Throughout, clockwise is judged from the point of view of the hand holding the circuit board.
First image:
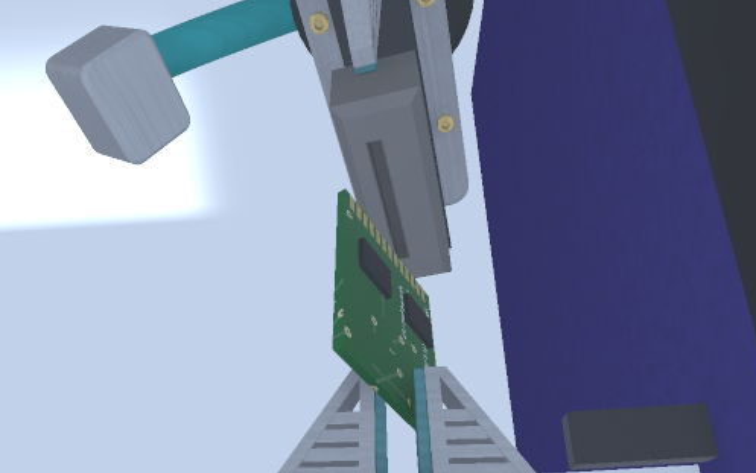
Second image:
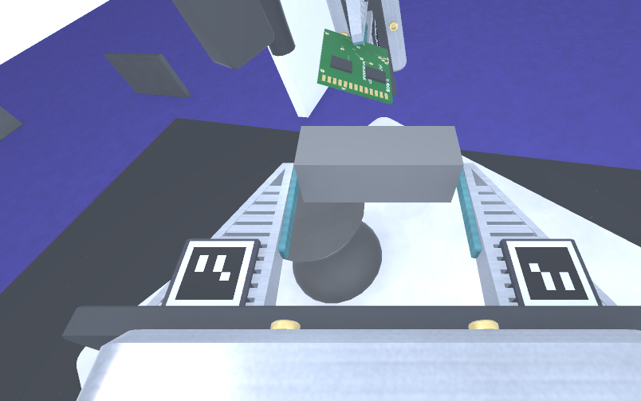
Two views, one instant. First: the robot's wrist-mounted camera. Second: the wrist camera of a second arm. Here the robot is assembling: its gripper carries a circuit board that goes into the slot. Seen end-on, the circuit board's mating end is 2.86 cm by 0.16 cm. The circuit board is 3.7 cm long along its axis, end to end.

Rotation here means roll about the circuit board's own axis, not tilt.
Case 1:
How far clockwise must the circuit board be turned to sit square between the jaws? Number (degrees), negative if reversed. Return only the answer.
32

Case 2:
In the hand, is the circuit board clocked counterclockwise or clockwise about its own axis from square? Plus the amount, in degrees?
32 degrees counterclockwise
